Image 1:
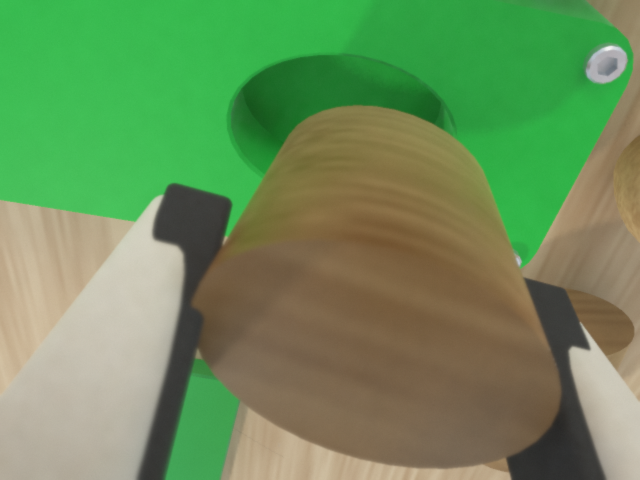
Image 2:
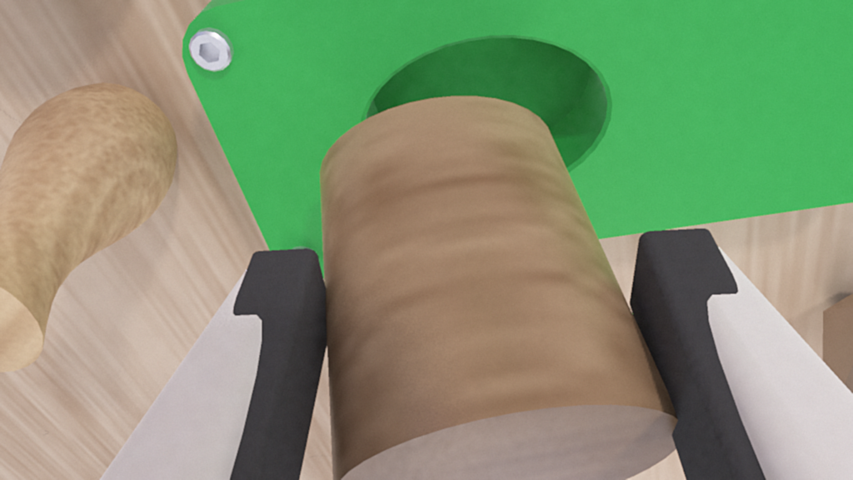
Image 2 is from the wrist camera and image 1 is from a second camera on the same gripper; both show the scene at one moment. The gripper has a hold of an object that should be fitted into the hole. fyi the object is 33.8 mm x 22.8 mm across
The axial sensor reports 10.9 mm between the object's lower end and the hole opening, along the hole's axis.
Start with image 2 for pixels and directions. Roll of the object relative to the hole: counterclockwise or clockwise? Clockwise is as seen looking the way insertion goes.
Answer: Clockwise
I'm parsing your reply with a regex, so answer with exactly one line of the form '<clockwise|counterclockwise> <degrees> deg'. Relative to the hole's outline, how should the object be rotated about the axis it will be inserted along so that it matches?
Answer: counterclockwise 7 deg
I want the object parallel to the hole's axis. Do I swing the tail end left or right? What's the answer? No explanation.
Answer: Left
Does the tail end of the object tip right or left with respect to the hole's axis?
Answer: Right
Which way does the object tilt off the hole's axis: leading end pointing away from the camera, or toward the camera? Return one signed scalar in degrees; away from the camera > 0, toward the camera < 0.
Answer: -9
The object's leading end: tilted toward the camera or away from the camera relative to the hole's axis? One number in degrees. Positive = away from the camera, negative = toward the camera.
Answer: -9
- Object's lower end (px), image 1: [385, 182]
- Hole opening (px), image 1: [342, 136]
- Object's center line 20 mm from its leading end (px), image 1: [381, 238]
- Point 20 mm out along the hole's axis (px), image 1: [343, 203]
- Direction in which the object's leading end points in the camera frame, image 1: [0.13, -0.44, 0.89]
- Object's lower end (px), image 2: [437, 165]
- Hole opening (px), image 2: [483, 126]
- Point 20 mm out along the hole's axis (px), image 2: [489, 198]
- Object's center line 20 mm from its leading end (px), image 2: [462, 269]
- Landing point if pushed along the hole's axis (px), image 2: [438, 128]
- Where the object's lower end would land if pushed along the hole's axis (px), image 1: [381, 148]
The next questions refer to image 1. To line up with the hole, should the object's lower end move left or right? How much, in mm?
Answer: Left, 6.4 mm
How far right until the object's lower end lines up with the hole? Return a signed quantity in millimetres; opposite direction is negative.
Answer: -6.4
